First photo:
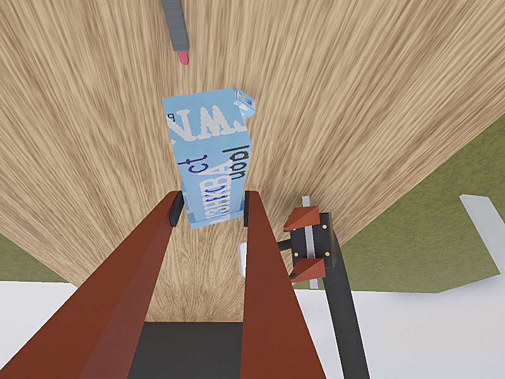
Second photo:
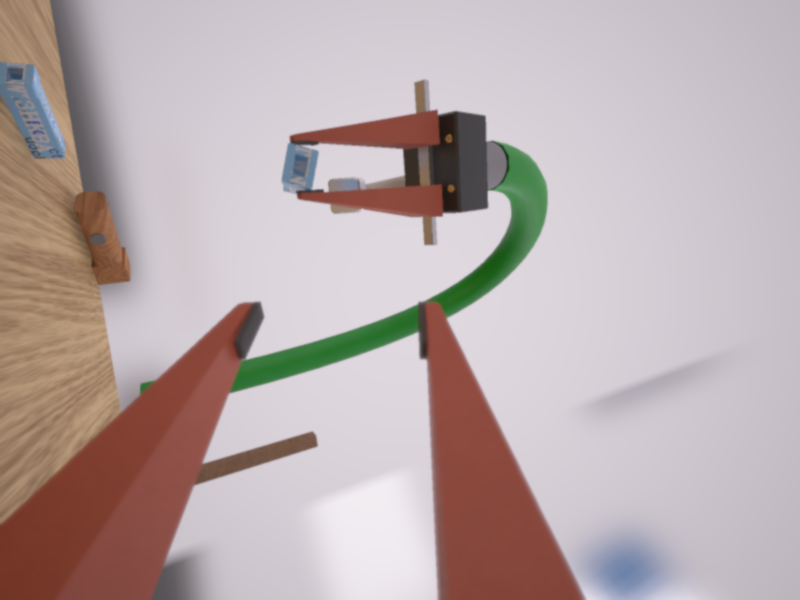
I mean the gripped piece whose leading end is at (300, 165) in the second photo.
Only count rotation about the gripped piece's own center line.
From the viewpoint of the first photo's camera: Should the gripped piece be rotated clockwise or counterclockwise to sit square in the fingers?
clockwise
